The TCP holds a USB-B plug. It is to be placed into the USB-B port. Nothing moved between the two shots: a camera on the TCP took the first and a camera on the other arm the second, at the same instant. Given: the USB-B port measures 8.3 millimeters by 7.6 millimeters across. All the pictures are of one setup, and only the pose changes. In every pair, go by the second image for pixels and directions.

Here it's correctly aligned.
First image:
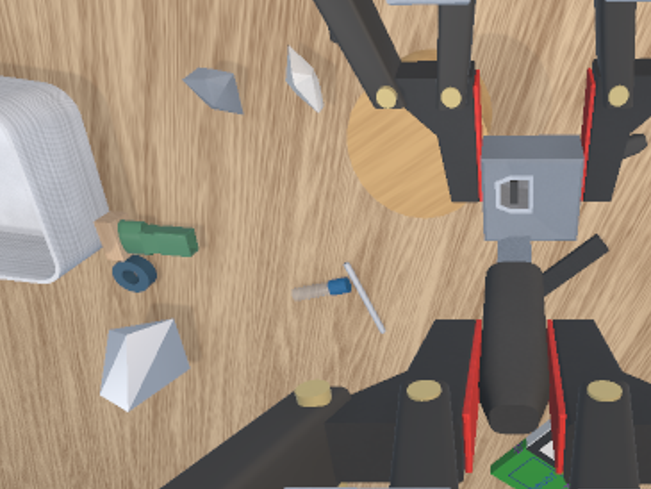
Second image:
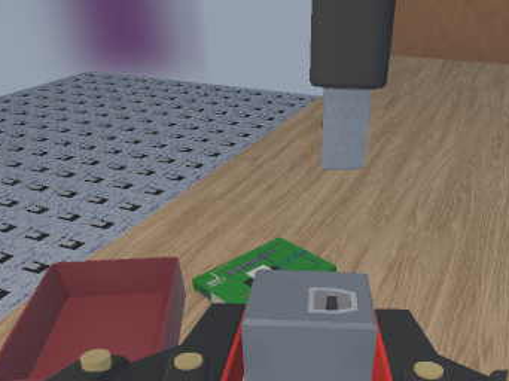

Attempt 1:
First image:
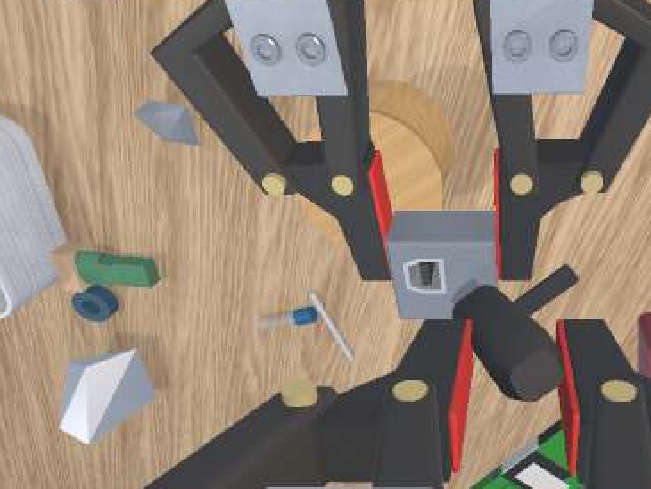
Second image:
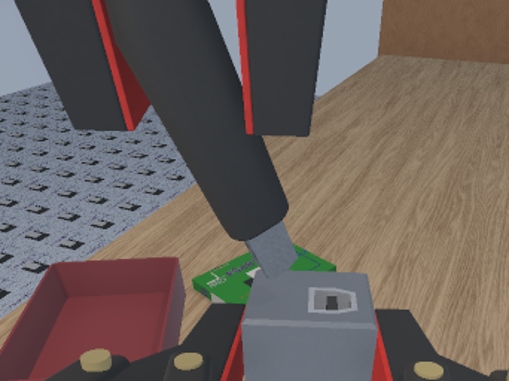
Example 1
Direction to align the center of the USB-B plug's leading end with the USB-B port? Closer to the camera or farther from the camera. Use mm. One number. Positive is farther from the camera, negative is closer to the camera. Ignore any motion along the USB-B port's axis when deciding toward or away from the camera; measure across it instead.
-1
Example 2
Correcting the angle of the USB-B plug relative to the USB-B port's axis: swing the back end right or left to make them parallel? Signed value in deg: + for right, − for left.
+17
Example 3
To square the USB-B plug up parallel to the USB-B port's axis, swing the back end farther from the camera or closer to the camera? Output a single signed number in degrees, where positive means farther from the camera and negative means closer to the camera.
+23
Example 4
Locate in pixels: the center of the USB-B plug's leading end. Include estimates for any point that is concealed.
(276, 260)
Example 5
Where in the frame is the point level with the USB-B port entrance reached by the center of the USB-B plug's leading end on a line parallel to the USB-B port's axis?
(277, 295)
